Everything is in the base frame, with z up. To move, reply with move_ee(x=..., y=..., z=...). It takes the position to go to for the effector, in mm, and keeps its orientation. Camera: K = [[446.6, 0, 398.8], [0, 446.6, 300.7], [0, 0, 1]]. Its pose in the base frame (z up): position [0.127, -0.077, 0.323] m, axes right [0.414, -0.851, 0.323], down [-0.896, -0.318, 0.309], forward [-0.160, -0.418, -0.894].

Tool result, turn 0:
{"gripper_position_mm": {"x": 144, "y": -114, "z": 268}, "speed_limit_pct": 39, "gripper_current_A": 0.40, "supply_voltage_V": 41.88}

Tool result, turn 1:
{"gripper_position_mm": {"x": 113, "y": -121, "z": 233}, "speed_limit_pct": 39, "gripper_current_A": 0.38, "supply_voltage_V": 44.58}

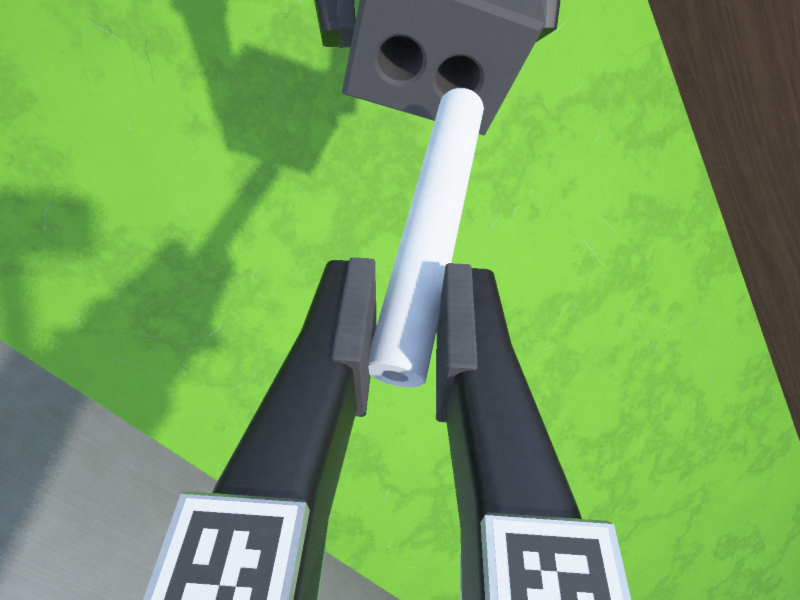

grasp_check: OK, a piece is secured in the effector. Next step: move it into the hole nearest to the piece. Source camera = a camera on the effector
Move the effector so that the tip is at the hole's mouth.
move_ee(x=122, y=-119, z=224)
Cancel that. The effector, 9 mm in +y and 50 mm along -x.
move_ee(x=63, y=-112, z=233)
